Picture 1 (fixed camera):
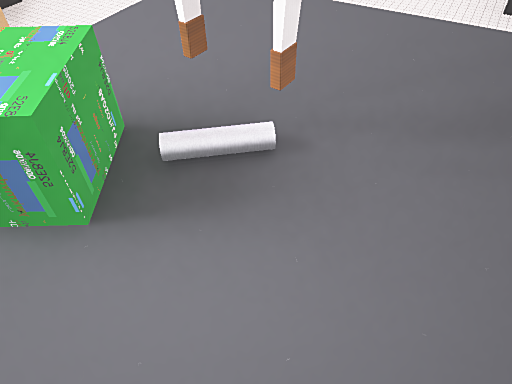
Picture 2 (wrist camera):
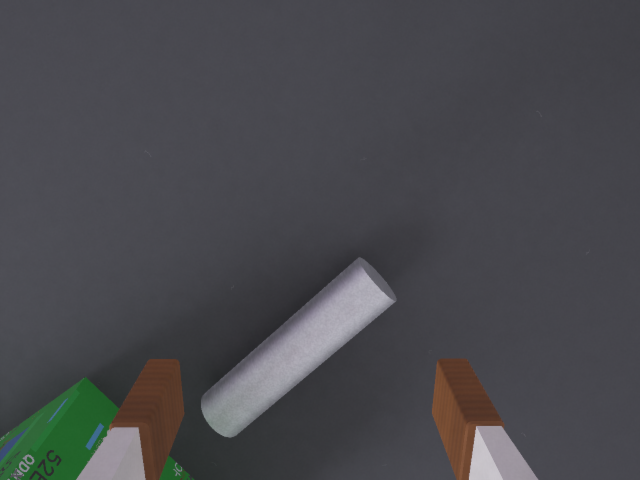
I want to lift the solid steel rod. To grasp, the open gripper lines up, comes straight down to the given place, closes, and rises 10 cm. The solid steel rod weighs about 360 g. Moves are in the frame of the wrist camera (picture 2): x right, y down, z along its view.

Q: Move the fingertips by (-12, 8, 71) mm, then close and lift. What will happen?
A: It's held firmly, and lifts cleanly.

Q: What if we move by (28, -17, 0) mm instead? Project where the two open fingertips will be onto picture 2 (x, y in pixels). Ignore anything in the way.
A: (271, 333) and (522, 333)

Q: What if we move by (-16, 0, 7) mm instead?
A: (138, 381) and (379, 380)

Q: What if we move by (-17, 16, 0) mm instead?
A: (126, 439) and (378, 437)

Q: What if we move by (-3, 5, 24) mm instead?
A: (193, 379) and (409, 379)

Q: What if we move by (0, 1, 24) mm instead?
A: (201, 368) and (418, 368)

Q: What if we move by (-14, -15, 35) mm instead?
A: (173, 319) and (377, 319)
